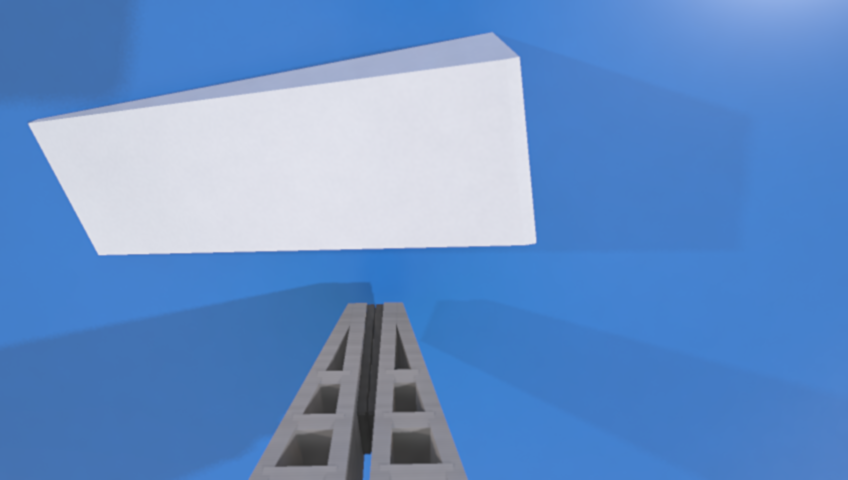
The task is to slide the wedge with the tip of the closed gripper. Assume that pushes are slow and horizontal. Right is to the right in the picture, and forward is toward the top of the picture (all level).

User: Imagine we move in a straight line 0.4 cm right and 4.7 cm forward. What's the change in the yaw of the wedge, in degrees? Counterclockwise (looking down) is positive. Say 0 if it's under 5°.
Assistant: 17

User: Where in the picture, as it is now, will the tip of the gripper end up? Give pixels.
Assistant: [390, 122]

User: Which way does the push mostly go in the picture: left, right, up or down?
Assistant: up

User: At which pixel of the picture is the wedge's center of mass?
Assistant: [333, 155]

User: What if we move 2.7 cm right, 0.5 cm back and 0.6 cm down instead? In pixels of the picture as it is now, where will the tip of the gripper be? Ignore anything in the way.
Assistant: [489, 324]

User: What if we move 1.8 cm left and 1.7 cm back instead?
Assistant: [308, 382]
